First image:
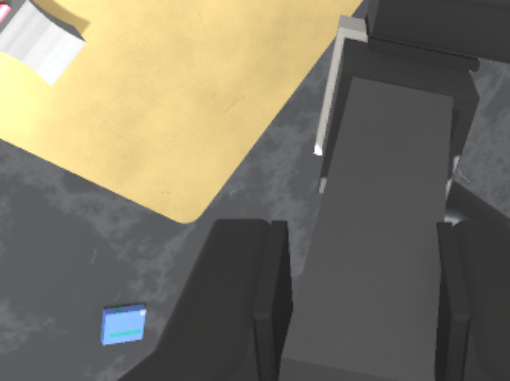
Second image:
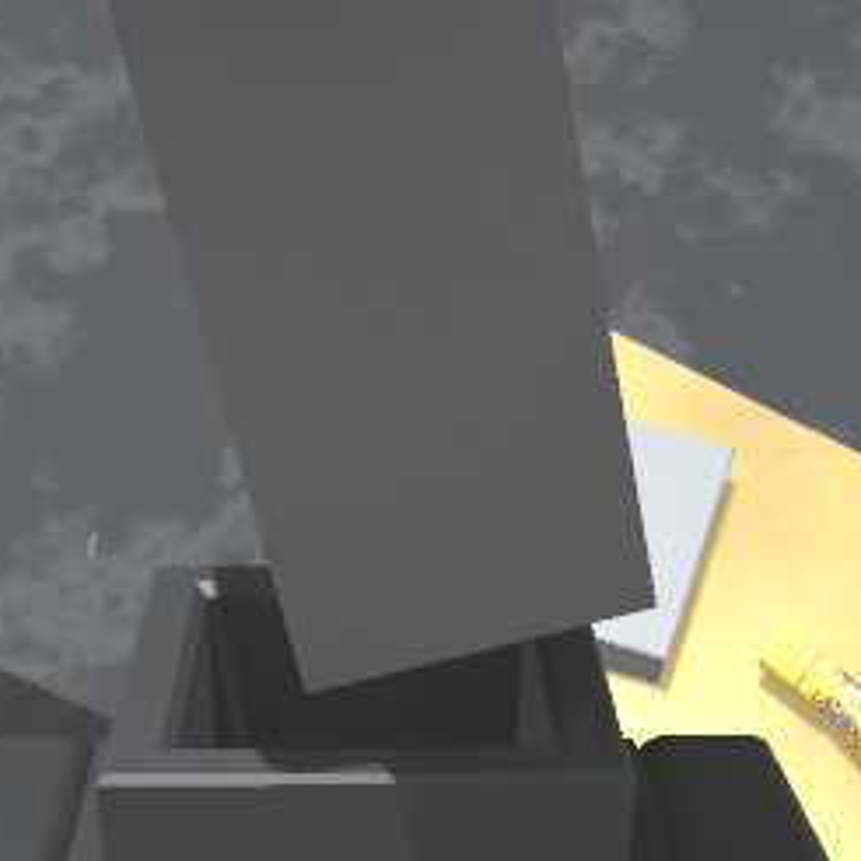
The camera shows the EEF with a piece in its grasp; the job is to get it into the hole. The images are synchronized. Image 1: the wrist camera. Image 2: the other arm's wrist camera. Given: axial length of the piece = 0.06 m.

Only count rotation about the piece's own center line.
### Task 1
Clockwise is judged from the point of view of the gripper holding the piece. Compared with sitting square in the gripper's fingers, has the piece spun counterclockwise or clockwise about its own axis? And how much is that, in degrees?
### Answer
clockwise, 8 degrees
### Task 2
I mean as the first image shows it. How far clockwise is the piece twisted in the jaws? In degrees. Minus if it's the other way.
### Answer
8
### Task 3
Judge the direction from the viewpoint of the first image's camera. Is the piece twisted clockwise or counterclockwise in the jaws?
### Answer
clockwise
